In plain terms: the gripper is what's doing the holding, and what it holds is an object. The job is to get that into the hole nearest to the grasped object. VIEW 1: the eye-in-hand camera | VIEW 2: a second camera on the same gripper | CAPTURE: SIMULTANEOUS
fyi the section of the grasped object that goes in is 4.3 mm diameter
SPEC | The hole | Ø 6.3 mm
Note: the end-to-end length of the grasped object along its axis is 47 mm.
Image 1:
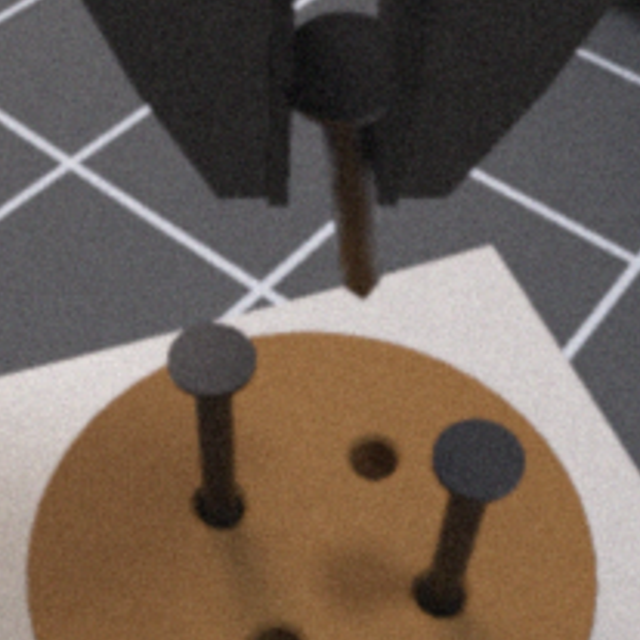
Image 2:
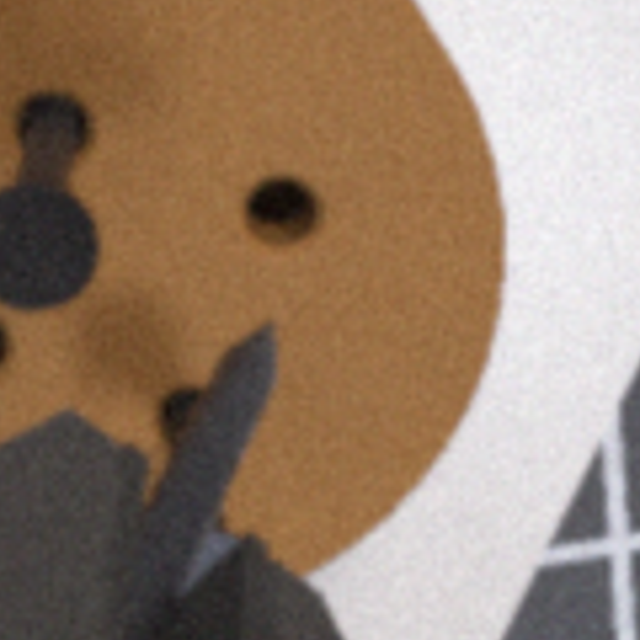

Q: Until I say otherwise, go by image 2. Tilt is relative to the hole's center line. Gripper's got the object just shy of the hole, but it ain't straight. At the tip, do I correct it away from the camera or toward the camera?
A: Away

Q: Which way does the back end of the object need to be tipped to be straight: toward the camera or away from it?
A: The back end needs to be tipped toward the camera.

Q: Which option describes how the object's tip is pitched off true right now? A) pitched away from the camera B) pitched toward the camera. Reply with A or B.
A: B

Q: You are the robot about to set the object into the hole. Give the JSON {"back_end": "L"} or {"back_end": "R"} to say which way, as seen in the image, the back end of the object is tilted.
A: {"back_end": "L"}

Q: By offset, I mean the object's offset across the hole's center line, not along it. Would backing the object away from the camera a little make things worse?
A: No

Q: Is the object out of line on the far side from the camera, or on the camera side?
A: On the camera side, 2.8 mm.

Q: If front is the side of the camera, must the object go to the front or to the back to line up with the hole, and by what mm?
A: To the back, 2.8 mm.

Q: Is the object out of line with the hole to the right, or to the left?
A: left

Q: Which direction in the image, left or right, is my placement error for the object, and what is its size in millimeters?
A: Left, 2.4 mm

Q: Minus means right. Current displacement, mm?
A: 2.4 mm
